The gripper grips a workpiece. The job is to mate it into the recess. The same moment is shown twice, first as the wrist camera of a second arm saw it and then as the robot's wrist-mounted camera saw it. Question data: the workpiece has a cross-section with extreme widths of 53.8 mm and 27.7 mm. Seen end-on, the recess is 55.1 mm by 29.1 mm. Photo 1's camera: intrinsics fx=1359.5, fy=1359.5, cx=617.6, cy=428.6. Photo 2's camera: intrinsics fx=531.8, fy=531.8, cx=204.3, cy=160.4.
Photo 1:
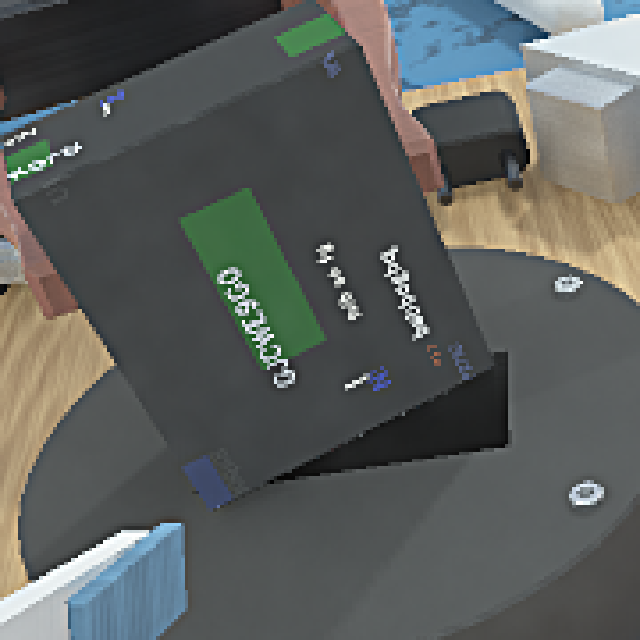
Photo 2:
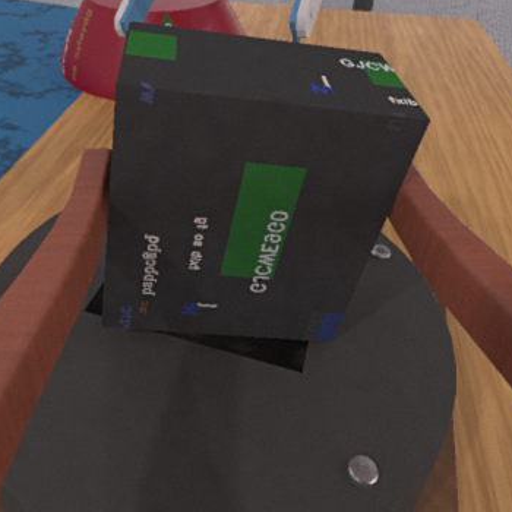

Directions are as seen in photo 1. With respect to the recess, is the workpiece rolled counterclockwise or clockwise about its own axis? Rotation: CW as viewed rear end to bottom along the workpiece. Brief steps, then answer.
Across its bottom, its midline runs from (199, 469) to (467, 334)
Matched to the recess, that would run from (199, 439) to (476, 362)
So it's rolled about 21° counterclockwise
Answer: Counterclockwise
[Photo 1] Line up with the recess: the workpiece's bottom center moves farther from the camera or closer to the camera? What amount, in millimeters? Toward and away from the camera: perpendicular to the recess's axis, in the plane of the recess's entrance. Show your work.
Photo 1: bottom at (336, 400), recess at (357, 419)
Photo 2: bottom at (215, 289), recess at (205, 296)
Let g be the gap along the axis, d the offset away from photo 1's camera, and s the offset to the right in photo 1
s ≈ -2.6 mm
In photo 1 it looks 4.3 mm out along the axis: 0.82 g + 0.57 d = 4.3
In photo 2 it looks 1.8 mm out along the axis: 0.68 g - 0.73 d + 0.04 s = 1.8
Solving: g = 4.3 mm, d = 1.4 mm
Answer: Closer, 1.4 mm
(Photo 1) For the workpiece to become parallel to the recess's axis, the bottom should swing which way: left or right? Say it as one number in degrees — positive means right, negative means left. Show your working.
Bottom at (336, 400)
50 mm back along its center line: (209, 158)
If it were straight, that would be at (253, 147)
The difference has a component of 45.2 px left
At about 6.55 px/mm, that's 45.2 / 6.55 = 6.9 mm
Its rear end leans asin(6.9 / 50) = 8° that way, so its bottom points right
Answer: -8
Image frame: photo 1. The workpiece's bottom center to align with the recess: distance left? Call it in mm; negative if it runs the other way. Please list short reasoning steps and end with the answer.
Bottom at (336, 400), recess at (357, 419)
Gap along the axis ≈ 4.2 mm
Pushed straight in, it lands at (342, 419)
Its miss has a component of 14.5 px left
Scale that way ≈ 5.64 px/mm
Offset = 14.5 / 5.64 = 2.6 mm
Answer: -2.6
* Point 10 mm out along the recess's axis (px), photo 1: (343, 375)
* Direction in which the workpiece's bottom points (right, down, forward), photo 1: [0.27, 0.74, 0.61]
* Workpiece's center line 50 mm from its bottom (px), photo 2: (255, 119)
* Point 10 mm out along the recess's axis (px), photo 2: (206, 268)
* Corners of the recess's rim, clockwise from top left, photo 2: (132, 238), (320, 283), (302, 373), (83, 311)
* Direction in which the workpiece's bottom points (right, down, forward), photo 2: [-0.15, 0.82, 0.56]
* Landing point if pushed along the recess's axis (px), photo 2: (215, 301)
